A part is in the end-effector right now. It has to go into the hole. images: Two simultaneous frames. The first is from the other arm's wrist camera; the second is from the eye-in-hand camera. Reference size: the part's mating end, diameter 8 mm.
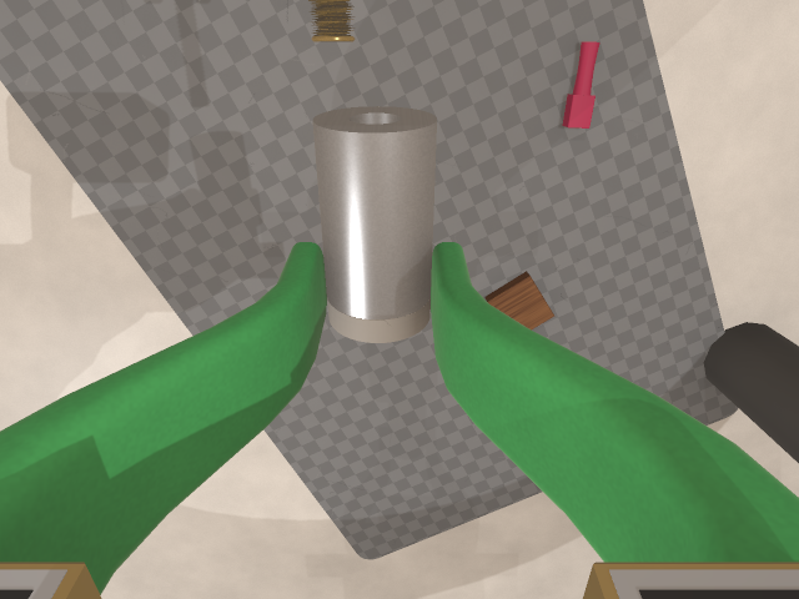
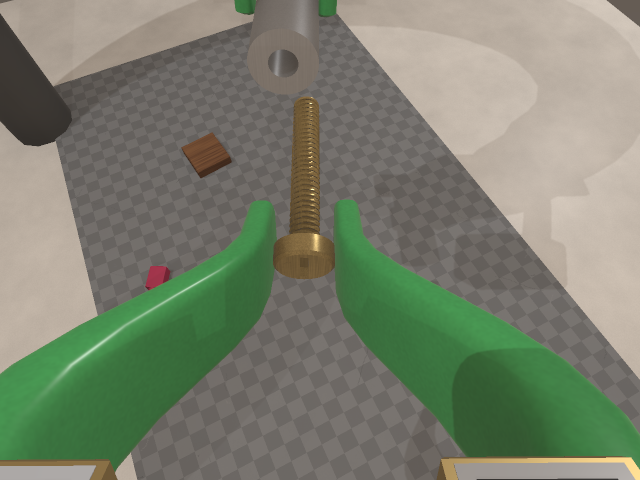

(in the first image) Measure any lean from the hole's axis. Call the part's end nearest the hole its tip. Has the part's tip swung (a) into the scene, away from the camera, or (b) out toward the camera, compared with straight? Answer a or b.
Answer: b

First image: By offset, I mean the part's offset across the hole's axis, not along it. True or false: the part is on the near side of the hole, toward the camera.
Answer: False

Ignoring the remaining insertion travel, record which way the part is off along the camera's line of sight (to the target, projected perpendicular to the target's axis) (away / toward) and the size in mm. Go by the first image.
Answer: Away, 6.8 mm
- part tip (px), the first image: (333, 41)
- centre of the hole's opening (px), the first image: (375, 118)
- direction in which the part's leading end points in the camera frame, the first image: [0.00, 0.90, 0.43]
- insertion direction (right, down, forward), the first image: [0.00, 0.86, 0.51]
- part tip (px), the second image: (306, 105)
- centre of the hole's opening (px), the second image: (283, 63)
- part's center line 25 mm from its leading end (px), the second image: (305, 169)
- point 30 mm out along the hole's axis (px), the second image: (278, 128)
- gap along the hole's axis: 11.9 mm
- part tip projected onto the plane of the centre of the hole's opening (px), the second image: (306, 82)
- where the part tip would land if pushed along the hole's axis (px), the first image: (337, 111)

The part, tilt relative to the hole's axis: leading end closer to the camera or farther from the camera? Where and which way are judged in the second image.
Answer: closer

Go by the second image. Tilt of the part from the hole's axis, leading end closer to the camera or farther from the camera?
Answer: closer
